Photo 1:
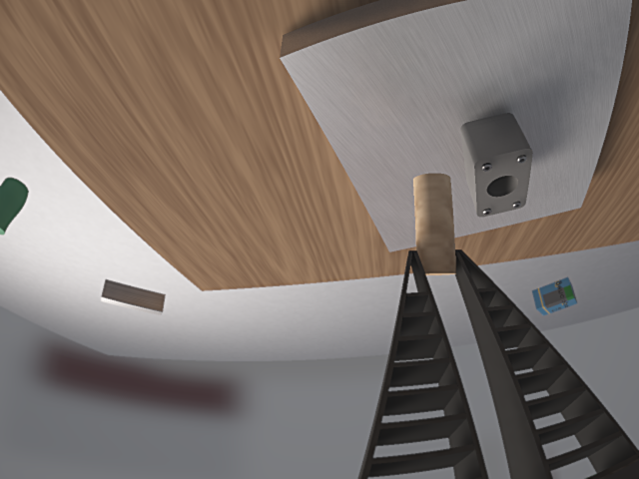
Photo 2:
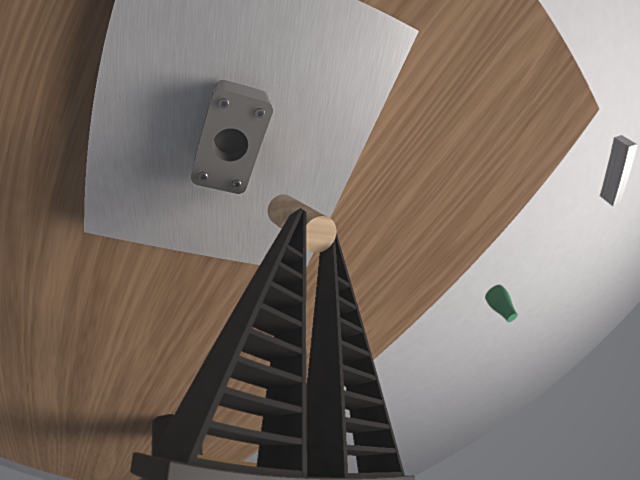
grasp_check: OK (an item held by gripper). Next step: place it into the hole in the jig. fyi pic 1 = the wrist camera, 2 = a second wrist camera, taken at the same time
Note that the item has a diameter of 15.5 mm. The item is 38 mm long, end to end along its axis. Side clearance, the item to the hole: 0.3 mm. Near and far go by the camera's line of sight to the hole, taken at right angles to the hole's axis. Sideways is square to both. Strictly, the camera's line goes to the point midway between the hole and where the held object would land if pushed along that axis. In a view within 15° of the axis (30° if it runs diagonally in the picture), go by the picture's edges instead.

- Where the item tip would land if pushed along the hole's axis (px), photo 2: [280, 204]
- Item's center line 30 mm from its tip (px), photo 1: [435, 252]

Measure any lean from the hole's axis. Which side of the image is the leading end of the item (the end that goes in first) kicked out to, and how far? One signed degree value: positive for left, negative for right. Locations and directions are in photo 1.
-12.4°

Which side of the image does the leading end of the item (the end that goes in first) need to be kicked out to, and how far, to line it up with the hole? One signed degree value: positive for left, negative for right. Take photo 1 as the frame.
12.4°
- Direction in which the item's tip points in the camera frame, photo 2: [-0.48, -0.32, 0.82]
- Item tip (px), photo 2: [282, 209]
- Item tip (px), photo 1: [431, 179]

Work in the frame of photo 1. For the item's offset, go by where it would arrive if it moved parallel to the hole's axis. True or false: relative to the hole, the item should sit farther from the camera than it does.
True

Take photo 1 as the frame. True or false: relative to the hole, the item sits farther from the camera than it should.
False
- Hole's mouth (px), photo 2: [230, 145]

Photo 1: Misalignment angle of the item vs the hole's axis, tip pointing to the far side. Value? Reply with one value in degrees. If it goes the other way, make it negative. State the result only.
-17.7

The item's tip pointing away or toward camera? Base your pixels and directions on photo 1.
toward
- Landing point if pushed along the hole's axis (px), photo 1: [429, 170]
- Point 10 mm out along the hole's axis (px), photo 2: [230, 153]
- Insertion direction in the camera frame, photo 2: [-0.22, -0.58, 0.78]
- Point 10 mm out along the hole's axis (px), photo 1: [509, 204]
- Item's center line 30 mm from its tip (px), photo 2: [310, 228]
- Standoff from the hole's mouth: 4.6 mm
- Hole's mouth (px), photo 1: [502, 186]
